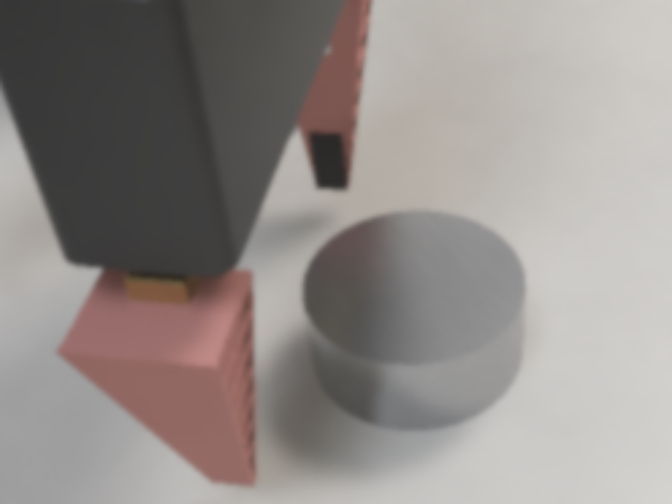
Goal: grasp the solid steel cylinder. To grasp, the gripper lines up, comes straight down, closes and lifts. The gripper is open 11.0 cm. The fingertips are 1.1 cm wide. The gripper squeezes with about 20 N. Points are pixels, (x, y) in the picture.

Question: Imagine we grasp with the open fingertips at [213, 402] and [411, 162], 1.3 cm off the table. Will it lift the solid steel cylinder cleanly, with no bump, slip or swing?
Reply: No
